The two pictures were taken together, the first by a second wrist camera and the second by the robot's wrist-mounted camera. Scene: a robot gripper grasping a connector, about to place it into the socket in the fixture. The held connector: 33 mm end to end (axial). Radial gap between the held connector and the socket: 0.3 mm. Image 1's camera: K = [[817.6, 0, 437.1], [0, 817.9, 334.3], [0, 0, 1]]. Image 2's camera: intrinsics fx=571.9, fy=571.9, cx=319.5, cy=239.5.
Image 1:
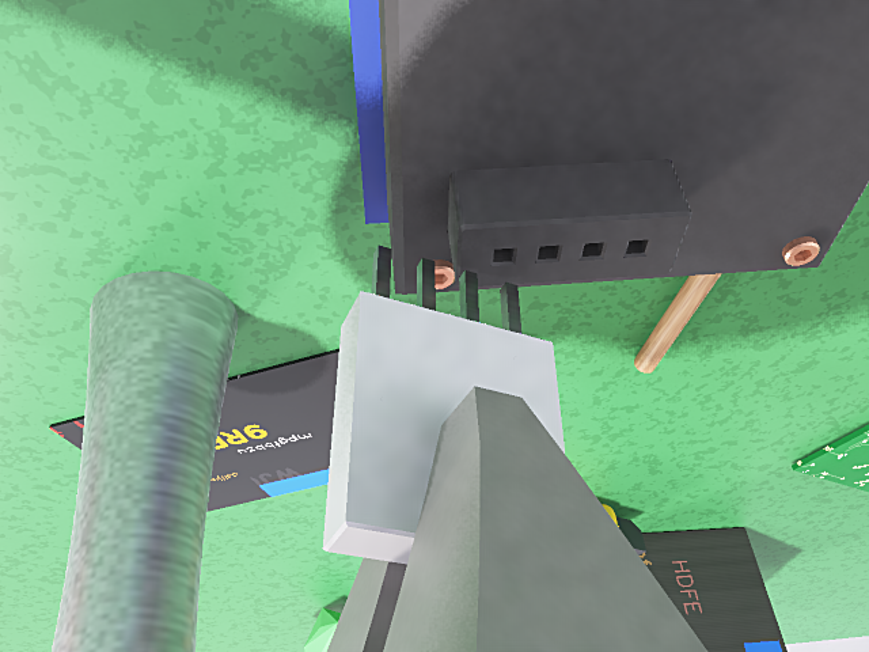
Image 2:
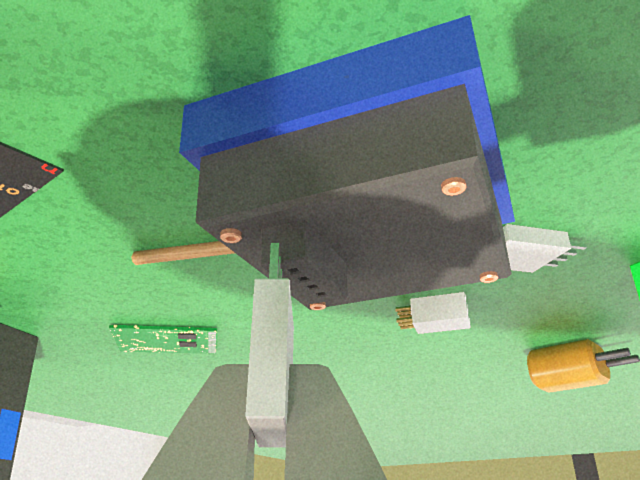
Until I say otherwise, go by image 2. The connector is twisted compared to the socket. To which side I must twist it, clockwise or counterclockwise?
Counterclockwise

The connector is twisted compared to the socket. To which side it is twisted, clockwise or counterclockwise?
Clockwise

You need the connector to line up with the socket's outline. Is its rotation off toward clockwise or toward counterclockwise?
It's off toward clockwise.

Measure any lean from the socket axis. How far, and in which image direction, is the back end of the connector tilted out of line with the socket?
2° to the left

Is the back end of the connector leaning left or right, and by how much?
Left, 2°

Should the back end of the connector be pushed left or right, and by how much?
Right, 2°

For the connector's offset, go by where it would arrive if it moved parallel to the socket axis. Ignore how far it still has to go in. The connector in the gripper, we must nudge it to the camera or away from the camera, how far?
Away from the camera, 12.6 mm.

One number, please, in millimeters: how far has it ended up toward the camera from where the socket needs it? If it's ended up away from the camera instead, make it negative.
+12.6 mm

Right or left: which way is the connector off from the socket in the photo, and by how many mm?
Left, 6.3 mm

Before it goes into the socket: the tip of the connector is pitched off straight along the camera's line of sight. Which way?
Away from the lens

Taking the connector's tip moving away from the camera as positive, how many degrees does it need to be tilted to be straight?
-5°
